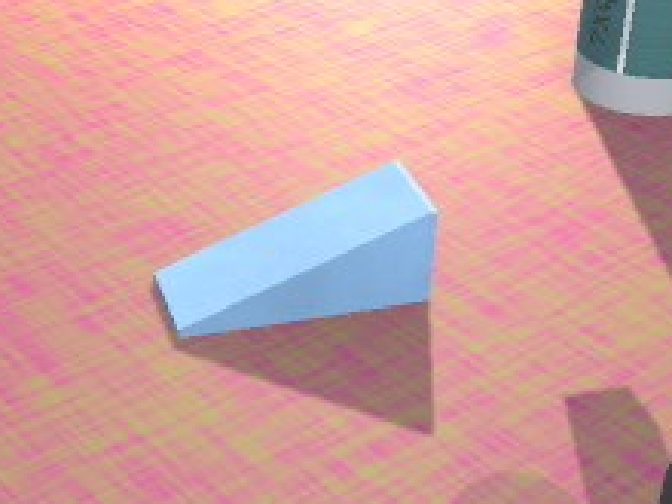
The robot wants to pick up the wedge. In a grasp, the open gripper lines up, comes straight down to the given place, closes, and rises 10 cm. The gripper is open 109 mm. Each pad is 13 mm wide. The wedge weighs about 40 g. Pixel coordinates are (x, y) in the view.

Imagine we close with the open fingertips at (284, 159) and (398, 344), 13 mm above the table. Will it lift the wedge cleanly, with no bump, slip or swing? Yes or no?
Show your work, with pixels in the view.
Way in: clear.
The fingers overlap it by 12 mm from their tips.
Width at the pads: 31 mm
Once gripped, the pads press on it head-on.
Weight: about 40 g
Center of mass: (325, 255), 4 mm horizontally from the middle of where it's gripped
The pads can hold that.
Answer: Yes
